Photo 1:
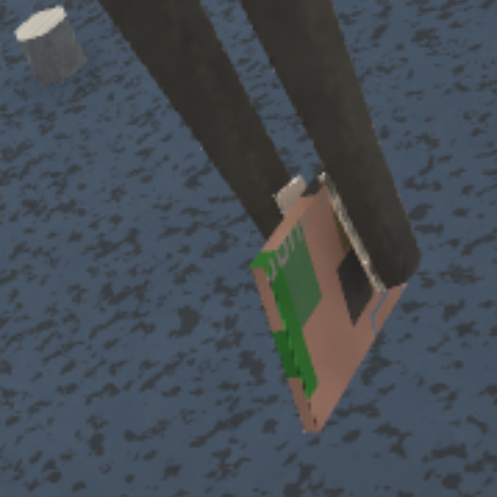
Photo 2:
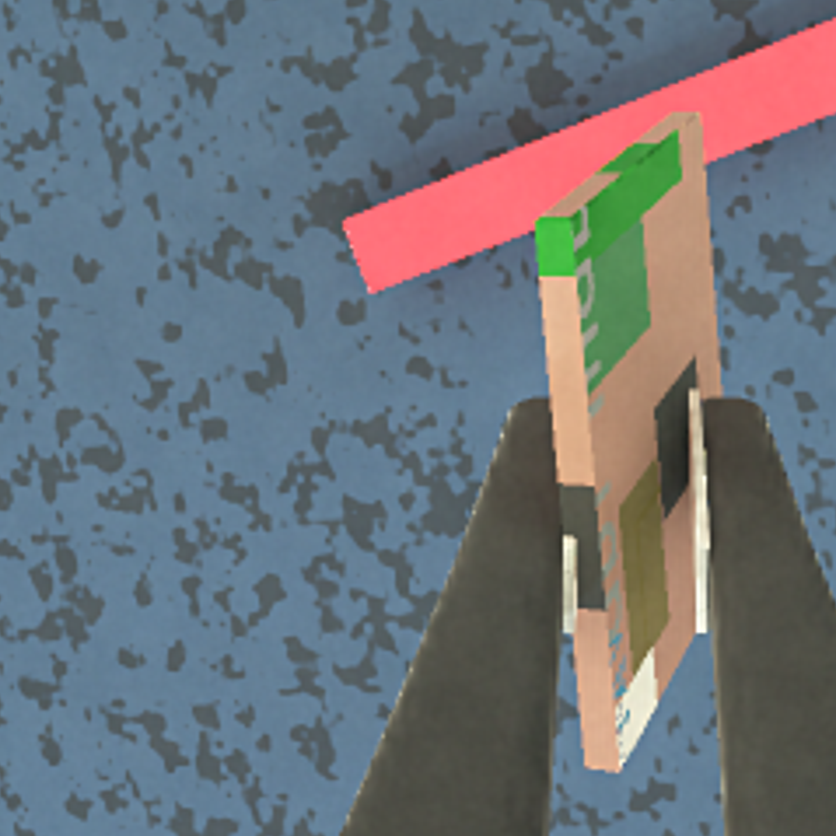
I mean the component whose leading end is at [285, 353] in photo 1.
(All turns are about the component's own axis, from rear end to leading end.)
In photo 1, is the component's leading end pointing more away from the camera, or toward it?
Toward

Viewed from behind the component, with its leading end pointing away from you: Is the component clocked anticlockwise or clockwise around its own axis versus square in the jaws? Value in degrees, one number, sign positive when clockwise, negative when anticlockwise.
-18.6

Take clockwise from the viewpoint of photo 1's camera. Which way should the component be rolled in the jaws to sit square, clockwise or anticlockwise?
Anticlockwise

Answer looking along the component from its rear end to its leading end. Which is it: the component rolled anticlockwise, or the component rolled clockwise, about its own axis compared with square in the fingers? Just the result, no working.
Anticlockwise

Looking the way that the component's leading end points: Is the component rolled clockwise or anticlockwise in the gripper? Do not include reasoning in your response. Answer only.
Anticlockwise
